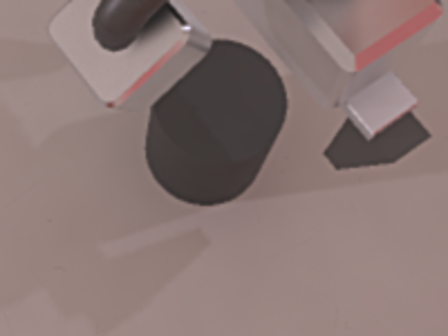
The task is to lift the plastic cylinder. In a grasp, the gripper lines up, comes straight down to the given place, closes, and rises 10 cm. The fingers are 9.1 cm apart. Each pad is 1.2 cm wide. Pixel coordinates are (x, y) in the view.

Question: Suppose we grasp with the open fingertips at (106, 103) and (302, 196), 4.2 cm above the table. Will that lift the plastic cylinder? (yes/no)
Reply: yes
